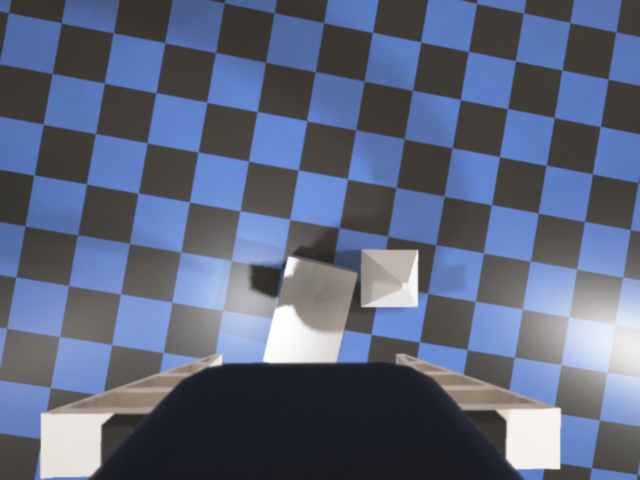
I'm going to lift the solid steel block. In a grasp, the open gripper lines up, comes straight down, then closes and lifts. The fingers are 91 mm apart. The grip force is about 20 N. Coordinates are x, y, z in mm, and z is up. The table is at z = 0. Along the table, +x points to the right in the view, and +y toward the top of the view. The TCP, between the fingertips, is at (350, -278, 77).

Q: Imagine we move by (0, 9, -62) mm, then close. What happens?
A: It's held firmly, and lifts cleanly.

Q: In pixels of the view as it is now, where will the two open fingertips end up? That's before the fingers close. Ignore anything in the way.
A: (249, 311) and (369, 311)
